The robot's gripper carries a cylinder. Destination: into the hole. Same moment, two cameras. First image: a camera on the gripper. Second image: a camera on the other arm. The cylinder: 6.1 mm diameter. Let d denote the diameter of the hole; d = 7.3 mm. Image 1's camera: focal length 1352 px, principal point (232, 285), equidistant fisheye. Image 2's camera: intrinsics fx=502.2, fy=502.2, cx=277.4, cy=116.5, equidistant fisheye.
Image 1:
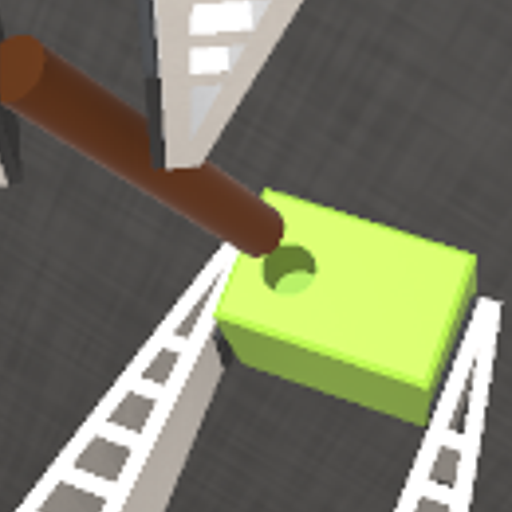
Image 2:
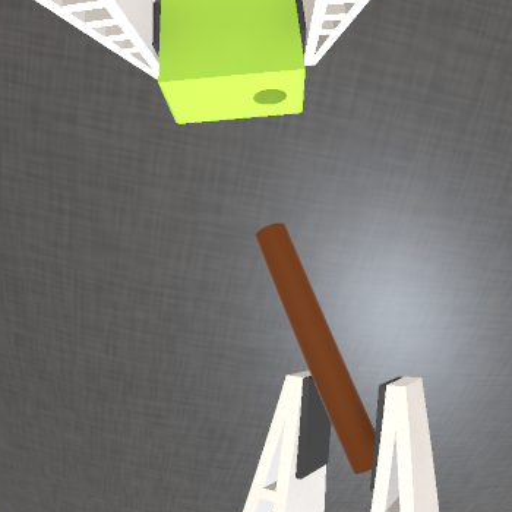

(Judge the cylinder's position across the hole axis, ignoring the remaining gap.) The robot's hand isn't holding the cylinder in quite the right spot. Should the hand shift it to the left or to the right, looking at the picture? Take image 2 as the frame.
It should shift it to the right.
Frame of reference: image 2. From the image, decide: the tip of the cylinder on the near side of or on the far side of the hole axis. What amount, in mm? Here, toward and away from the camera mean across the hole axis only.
Near side, 5.0 mm
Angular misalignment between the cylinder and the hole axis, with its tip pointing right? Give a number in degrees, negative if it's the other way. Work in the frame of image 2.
-16
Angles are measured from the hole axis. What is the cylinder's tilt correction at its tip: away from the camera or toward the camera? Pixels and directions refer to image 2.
The tip needs 8° toward the camera.
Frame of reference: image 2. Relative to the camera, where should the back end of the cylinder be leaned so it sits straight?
Away from the camera
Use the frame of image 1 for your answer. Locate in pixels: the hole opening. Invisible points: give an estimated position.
(288, 269)
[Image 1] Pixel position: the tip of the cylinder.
(259, 231)
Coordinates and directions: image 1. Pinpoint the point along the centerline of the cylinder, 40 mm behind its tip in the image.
(54, 95)
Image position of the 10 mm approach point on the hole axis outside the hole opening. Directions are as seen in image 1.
(279, 244)
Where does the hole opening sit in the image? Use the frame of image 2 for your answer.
(269, 97)
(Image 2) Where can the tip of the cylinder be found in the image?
(270, 230)
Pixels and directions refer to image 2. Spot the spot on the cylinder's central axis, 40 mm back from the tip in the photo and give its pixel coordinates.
(356, 435)
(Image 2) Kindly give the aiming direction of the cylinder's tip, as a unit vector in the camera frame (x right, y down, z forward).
[-0.36, -0.78, 0.52]
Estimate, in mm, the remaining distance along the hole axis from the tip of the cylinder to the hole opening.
30.3 mm
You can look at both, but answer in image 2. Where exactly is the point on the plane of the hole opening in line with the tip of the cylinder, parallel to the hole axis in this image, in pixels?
(257, 86)
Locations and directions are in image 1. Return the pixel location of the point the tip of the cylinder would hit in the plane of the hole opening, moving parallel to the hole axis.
(292, 309)
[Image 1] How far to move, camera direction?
5.3 mm away from the camera.
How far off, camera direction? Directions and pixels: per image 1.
5.3 mm too close to the camera.
